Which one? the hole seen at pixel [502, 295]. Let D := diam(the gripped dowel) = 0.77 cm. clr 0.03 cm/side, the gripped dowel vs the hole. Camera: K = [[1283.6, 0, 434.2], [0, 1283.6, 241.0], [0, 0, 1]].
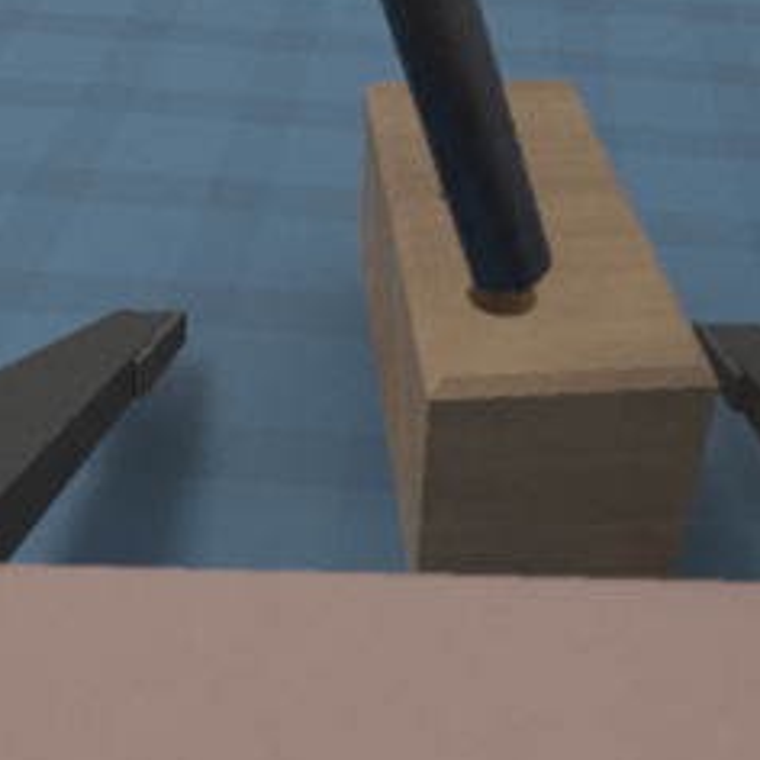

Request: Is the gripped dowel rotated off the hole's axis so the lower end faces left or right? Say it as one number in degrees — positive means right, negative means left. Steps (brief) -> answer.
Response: Lower end at [515, 280]
20 mm back along its center line: [456, 86]
If it were straight, that would be at [537, 83]
The difference has a component of 80.5 px left
At about 12.11 px/mm, that's 80.5 / 12.11 = 6.6 mm
Its back end leans asin(6.6 / 20) = 19° that way, so its lower end points right
So: 19
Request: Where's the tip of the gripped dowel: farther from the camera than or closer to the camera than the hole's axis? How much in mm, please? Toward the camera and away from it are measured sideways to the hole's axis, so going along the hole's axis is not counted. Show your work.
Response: Lower end at [515, 280], hole at [502, 295]
Gap along the axis ≈ 21.1 mm
Pushed straight in, it lands at [496, 450]
Its miss has a component of 153.6 px closer to the camera
Scale that way ≈ 5.87 px/mm
Offset = 153.6 / 5.87 = 26.2 mm
So: Closer, 26.2 mm
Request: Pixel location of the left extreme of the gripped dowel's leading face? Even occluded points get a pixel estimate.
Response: [489, 284]
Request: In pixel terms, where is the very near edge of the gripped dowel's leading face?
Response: [513, 296]
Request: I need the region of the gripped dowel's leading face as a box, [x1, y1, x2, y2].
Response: [488, 263, 542, 296]
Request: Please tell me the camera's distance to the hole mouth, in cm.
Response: 15.1 cm
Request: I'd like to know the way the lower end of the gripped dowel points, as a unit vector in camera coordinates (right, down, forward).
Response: [0.28, 0.82, 0.51]
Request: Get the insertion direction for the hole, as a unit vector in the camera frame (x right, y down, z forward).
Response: [-0.06, 0.83, 0.56]
